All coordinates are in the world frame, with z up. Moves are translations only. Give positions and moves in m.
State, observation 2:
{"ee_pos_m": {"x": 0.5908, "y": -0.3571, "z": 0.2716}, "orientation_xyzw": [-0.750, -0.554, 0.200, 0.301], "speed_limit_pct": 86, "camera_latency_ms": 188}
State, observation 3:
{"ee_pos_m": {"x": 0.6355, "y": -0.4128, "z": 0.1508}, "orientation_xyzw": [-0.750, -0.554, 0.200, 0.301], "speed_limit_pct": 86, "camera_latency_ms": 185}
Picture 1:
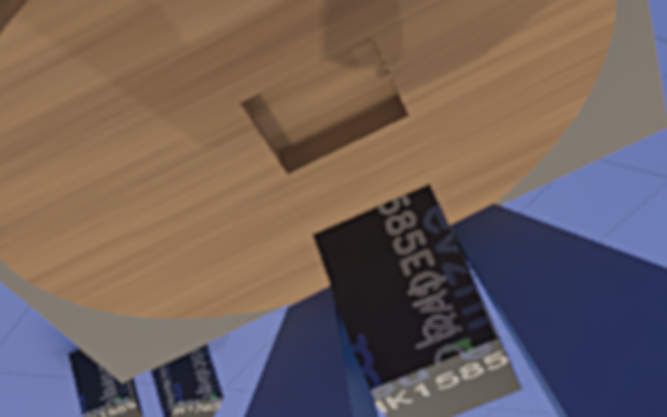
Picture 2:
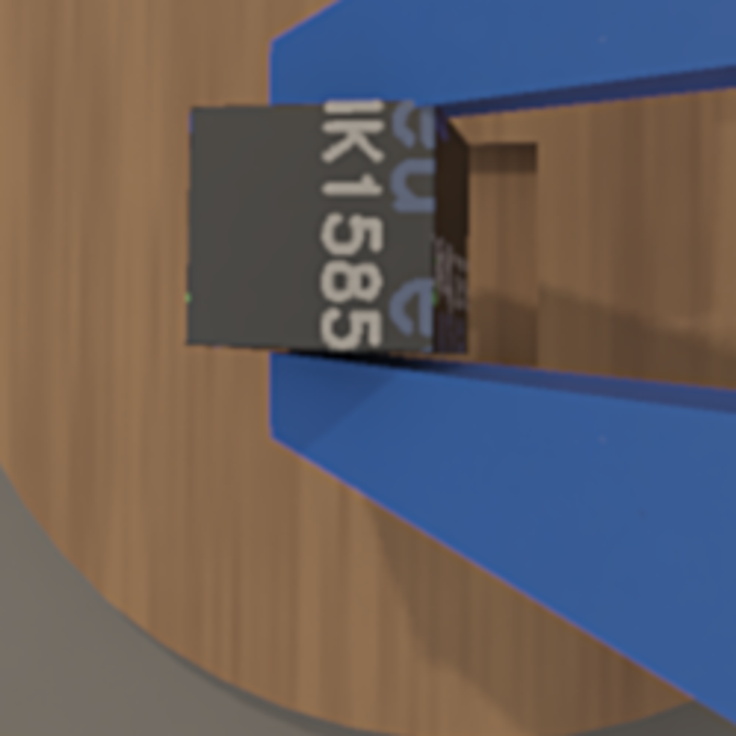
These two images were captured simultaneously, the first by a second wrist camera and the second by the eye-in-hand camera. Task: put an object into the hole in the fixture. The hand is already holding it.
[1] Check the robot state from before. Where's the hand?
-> {"x": 0.6355, "y": -0.4128, "z": 0.1508}
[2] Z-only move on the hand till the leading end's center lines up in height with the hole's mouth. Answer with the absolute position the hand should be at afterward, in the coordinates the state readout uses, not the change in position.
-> {"x": 0.6355, "y": -0.4128, "z": 0.1271}
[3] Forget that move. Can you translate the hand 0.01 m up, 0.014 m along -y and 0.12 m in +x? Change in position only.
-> {"x": 0.1200, "y": -0.0140, "z": 0.0100}
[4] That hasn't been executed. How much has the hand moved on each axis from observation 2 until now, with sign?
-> {"x": 0.0447, "y": -0.0557, "z": -0.1208}
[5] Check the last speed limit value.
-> 86%
